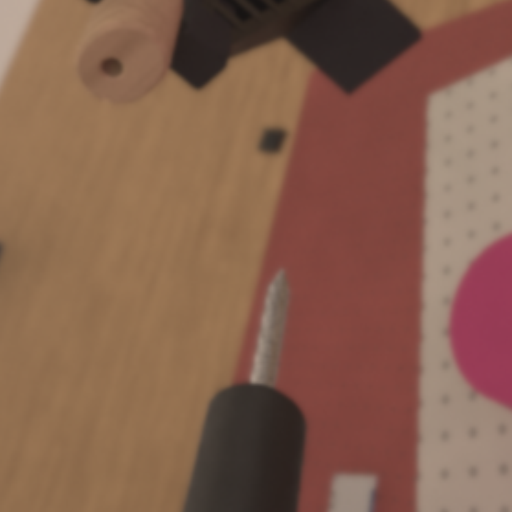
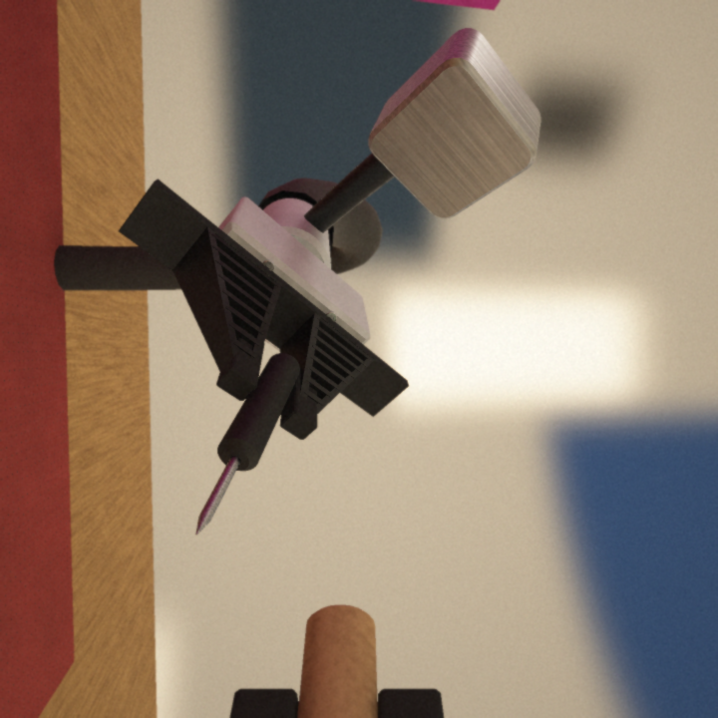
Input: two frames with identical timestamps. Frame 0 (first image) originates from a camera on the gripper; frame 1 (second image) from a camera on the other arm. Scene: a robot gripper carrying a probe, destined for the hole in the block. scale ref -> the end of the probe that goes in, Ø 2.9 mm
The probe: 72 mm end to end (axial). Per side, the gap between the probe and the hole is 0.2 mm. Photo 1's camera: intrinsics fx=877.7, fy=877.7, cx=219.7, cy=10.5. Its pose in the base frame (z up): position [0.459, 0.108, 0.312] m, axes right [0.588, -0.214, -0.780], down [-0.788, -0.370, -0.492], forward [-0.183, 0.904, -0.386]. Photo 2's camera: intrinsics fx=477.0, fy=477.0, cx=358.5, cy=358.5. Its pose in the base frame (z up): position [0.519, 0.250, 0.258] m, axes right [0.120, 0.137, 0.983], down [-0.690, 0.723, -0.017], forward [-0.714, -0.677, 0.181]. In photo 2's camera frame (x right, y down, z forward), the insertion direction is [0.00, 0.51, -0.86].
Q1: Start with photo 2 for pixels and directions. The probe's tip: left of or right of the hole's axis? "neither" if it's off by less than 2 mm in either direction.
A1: Left
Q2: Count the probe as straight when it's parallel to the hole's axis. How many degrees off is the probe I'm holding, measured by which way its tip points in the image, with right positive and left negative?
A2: -7.7°
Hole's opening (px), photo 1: (111, 69)
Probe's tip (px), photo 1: (282, 270)
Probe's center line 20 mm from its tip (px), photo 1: (263, 382)
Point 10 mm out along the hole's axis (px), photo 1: (98, 107)
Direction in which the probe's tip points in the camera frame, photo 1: [0.18, -0.39, 0.90]
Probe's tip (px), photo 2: (196, 534)
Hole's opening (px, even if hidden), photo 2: (344, 630)
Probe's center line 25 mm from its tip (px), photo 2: (237, 456)
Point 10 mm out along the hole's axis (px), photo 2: (345, 581)
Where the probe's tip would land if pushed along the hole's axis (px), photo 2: (166, 619)
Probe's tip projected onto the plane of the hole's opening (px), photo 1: (284, 182)
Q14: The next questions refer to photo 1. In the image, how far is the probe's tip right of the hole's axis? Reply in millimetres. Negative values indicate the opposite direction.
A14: 28.6
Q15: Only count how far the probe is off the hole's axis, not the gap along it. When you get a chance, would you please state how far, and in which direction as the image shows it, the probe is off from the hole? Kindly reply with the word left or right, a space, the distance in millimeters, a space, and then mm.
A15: right 28.6 mm
